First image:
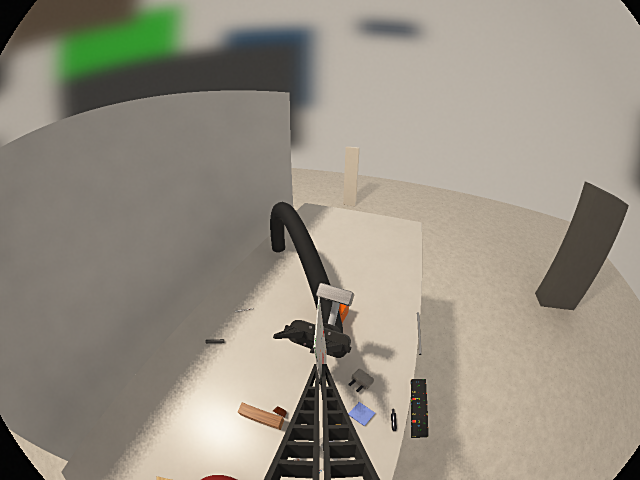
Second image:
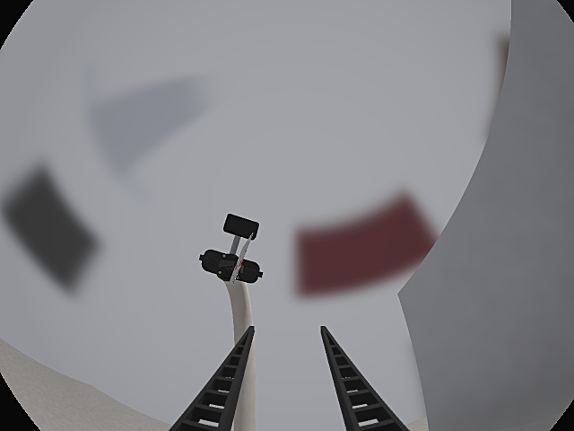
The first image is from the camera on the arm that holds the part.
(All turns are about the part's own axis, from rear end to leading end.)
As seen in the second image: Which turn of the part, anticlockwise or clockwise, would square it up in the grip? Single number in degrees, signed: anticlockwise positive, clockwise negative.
7
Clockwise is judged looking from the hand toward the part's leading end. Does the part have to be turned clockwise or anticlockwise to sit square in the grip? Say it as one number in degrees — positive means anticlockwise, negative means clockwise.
-7
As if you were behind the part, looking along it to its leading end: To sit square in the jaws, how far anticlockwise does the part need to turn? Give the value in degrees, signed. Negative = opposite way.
-7
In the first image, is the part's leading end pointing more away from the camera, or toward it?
away
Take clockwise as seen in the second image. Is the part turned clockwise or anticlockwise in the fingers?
clockwise
